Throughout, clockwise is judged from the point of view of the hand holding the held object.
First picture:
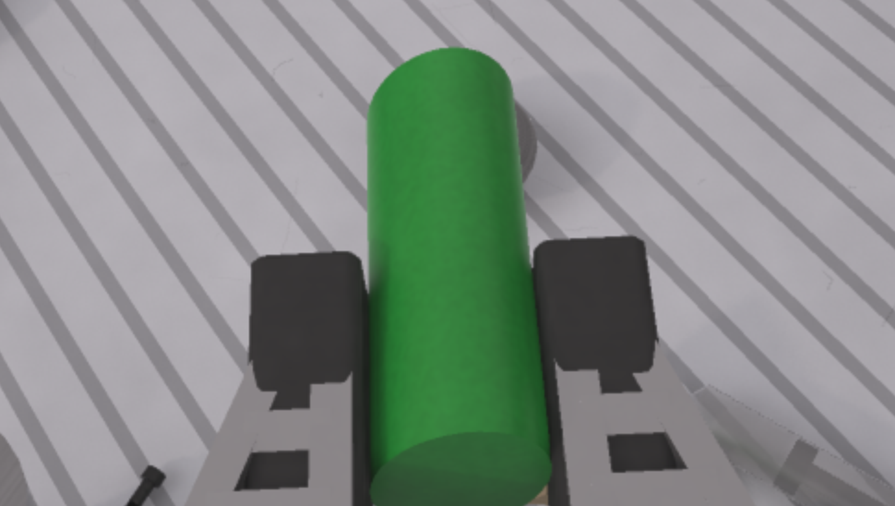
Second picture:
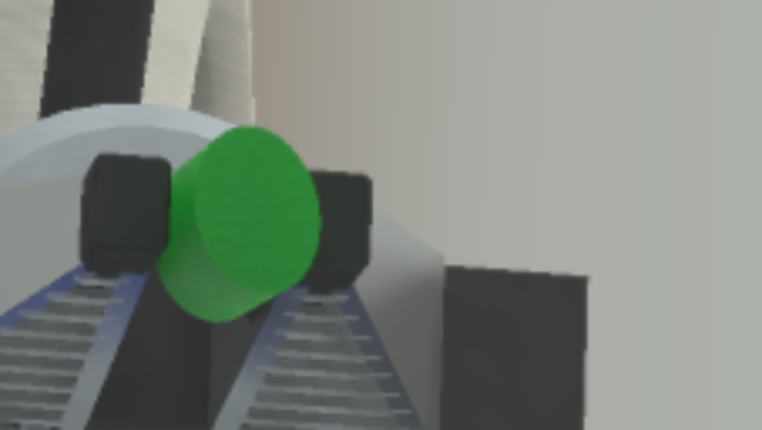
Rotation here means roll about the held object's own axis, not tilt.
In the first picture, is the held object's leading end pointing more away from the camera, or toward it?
away
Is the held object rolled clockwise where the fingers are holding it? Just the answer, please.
yes
